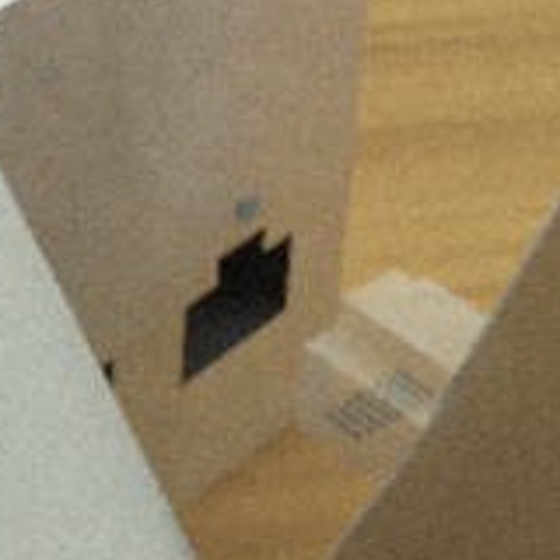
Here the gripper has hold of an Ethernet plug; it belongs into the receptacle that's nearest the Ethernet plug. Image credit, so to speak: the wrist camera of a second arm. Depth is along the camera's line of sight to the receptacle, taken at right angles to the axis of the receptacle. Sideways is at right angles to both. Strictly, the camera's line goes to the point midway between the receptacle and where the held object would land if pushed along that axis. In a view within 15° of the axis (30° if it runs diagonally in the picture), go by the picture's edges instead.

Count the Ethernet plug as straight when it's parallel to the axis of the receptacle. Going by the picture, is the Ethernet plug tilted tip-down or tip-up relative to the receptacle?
tip-up
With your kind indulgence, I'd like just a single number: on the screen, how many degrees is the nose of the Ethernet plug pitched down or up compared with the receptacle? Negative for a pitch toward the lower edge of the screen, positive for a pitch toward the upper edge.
+5°
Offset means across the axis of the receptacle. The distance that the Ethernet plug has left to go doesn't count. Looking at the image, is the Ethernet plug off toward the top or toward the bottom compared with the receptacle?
It's off toward the top of the image.
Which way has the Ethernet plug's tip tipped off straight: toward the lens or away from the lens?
Away from the lens, by 5°.
